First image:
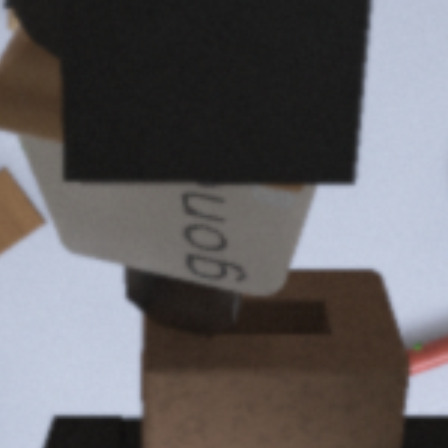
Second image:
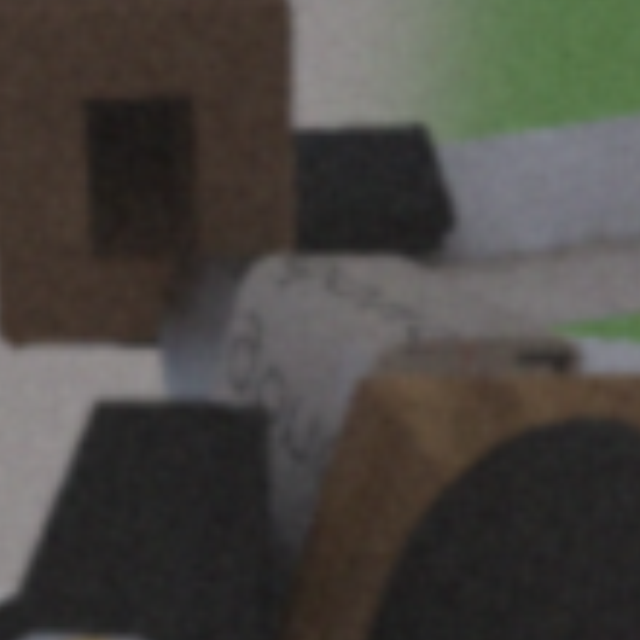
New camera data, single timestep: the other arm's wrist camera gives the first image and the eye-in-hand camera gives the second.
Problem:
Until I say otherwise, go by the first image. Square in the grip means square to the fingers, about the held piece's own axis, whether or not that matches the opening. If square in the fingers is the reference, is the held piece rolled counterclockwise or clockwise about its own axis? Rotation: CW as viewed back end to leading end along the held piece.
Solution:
Clockwise
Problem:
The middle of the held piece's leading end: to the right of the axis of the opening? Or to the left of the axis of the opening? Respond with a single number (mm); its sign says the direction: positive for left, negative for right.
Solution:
7.9
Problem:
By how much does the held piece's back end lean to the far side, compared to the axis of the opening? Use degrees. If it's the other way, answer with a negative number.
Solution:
-23.0
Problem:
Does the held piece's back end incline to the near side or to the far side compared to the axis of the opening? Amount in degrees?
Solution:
23.0° to the near side
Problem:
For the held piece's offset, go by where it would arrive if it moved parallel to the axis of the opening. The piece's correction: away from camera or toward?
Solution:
Away from the camera.
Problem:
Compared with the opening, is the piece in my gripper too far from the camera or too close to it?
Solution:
It's too close to the camera.
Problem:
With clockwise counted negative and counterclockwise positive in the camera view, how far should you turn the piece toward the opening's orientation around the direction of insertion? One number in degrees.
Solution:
+17.7°
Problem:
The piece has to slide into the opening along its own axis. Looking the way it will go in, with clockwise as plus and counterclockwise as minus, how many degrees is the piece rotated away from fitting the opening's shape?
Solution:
+17.7°
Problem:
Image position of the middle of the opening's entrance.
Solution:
(269, 315)
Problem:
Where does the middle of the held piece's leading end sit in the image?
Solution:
(188, 319)
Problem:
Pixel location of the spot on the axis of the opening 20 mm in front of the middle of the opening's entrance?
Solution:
(279, 122)
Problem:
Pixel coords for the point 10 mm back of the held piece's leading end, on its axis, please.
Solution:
(187, 252)
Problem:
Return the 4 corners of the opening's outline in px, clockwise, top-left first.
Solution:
(208, 297), (324, 297), (332, 333), (210, 333)
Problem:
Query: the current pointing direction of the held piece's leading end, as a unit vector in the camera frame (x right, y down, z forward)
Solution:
[0.03, 0.56, 0.83]
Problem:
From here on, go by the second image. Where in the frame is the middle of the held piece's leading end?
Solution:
(184, 290)
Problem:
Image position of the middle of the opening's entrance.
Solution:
(141, 180)
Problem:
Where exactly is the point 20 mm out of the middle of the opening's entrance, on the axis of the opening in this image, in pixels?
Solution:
(169, 335)
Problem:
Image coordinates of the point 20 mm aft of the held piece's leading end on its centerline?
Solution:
(339, 436)
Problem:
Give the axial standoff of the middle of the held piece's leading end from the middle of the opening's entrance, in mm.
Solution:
1.0
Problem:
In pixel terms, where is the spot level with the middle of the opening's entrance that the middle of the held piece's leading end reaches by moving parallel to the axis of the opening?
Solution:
(183, 283)
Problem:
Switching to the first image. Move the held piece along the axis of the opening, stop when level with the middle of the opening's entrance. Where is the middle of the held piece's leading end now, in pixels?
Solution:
(188, 328)
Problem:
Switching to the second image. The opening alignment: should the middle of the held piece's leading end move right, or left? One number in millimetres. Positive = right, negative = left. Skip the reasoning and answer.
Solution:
-1.5
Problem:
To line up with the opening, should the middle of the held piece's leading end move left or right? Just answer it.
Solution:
Left
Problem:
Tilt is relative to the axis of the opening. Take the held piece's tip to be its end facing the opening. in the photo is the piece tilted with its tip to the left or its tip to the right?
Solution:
left
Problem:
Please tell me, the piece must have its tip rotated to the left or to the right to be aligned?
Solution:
To the right.
